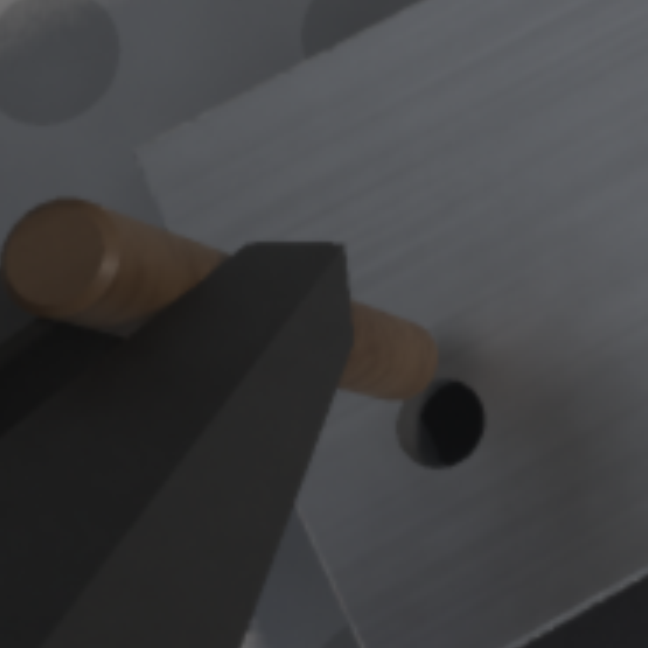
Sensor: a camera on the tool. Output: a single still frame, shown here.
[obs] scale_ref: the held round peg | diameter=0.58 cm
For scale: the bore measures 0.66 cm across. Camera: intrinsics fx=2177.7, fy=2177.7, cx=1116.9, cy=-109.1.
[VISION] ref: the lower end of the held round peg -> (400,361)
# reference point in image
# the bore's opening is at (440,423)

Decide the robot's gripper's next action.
Tilt the held round peg's tail end 3.4° toward the bottom of the picture, pivoting on its tip. Shift the held round peg 4 mm toward the bottom of the picture and 2 mm to the near side. Then slide it straight in.
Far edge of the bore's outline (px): (396,420)
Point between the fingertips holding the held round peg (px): (211,280)
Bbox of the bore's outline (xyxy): [396, 378, 485, 468]
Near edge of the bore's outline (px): (484,425)
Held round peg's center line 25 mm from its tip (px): (279,324)
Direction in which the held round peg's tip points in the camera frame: [-0.02, 0.30, 0.95]
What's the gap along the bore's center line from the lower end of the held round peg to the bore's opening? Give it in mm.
Hard to tell when looking along the axis: probably 2 to 20 mm. A look from the side would help.
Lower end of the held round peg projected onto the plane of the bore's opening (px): (422,363)
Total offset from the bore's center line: 5 mm
